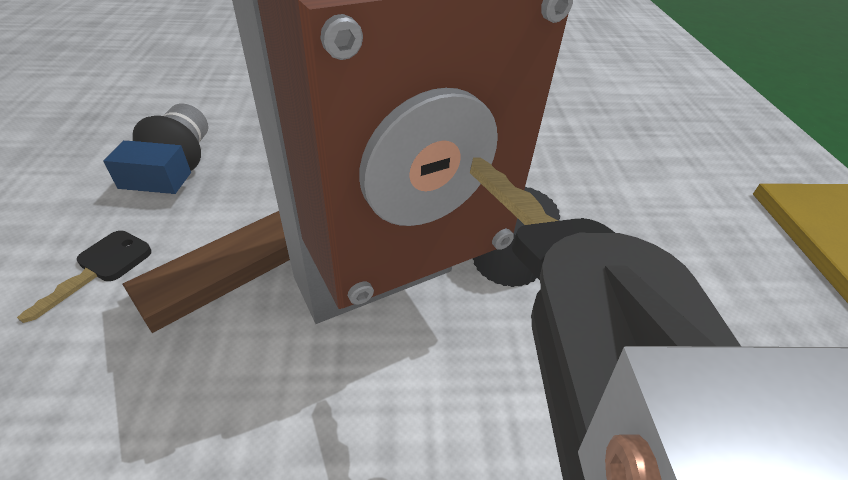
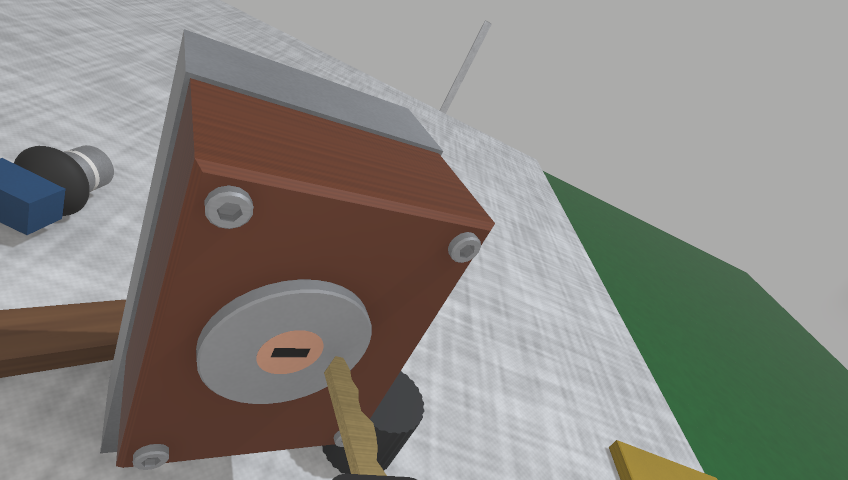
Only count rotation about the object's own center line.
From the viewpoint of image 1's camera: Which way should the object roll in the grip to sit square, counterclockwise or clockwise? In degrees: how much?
12 degrees counterclockwise
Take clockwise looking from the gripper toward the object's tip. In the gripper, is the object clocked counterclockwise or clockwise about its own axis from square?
clockwise
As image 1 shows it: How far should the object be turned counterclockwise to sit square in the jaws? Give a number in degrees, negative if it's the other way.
+12
